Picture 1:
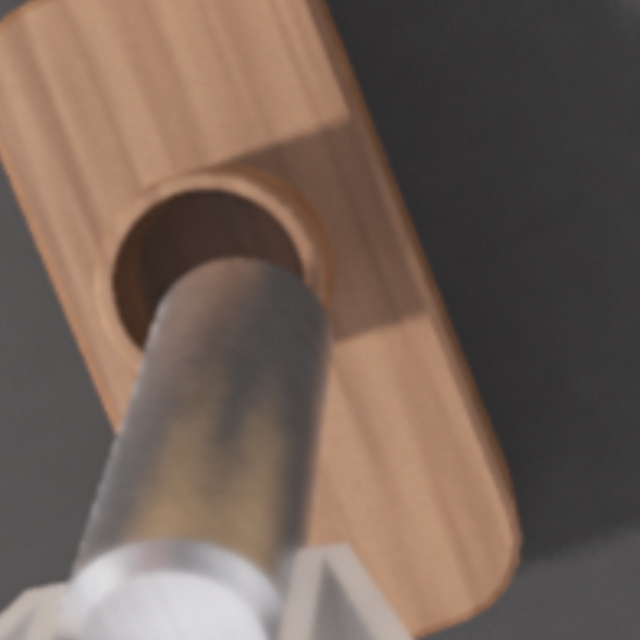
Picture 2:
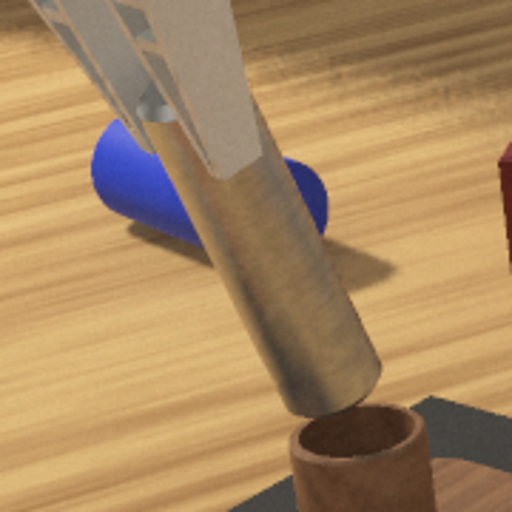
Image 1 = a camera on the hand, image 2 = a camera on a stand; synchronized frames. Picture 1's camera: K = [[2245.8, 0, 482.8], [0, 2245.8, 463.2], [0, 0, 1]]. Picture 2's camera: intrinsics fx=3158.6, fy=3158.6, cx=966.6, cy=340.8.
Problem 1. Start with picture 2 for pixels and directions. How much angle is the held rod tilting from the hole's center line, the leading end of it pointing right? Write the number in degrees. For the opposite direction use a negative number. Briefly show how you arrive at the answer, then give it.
Leading end at [337, 393]
30 mm back along its center line: [242, 199]
If it were straight, that would be at [305, 172]
The difference has a component of 65.6 px left
At about 8.39 px/mm, that's 65.6 / 8.39 = 7.8 mm
Its rear end leans asin(7.8 / 30) = 15° that way, so its leading end points right
Answer: +15

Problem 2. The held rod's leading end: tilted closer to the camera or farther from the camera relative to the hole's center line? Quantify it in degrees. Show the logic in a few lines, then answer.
If it were straight, the held rod would be seen about 65° from end-on
It's seen about 60° from end-on
Its rear end leans 65 - 60 = 5° closer to the camera, so its leading end points farther from the camera
Answer: 5 degrees farther

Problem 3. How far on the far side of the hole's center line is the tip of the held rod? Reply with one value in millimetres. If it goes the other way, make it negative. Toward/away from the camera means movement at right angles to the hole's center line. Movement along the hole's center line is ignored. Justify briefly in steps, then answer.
Leading end at [337, 393], hole at [356, 431]
Gap along the axis ≈ 7.8 mm
Pushed straight in, it lands at [345, 447]
Its miss has a component of 14.7 px closer to the camera
Scale that way ≈ 3.37 px/mm
Offset = 14.7 / 3.37 = 4.4 mm
Answer: -4.4
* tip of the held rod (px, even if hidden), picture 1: [244, 336]
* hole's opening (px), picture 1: [208, 285]
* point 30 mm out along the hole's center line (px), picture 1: [157, 321]
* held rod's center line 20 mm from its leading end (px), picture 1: [219, 449]
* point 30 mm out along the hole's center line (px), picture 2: [325, 216]
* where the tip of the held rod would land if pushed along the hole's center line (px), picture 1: [254, 326]
